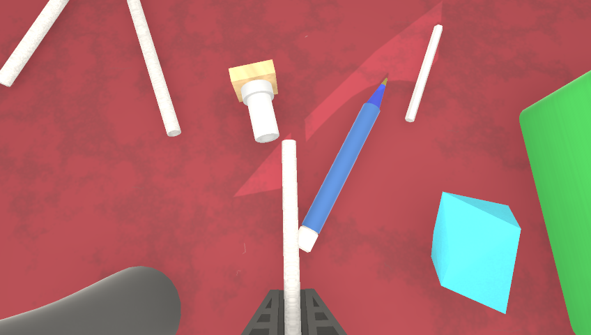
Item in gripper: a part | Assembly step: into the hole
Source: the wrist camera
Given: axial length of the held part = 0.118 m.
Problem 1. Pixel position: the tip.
(288, 141)

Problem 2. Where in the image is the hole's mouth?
(267, 138)

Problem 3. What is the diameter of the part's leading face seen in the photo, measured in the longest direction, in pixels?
14 px

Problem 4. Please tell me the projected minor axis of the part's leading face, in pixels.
5 px

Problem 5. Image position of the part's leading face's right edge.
(295, 141)

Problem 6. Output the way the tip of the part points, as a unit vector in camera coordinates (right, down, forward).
[-0.03, -0.96, 0.26]

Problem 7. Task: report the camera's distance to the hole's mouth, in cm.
15.9 cm

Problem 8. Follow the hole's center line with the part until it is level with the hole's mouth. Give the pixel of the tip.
(286, 133)

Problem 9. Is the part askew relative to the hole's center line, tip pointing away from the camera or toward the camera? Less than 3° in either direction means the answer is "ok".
ok

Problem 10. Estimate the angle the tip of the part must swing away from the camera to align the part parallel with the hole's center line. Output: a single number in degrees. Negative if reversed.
-1

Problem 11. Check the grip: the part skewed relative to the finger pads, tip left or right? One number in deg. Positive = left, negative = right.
0

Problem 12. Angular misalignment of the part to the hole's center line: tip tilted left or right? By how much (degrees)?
right, 12°

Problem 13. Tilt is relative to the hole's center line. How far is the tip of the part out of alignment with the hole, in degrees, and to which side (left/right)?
12 degrees, right
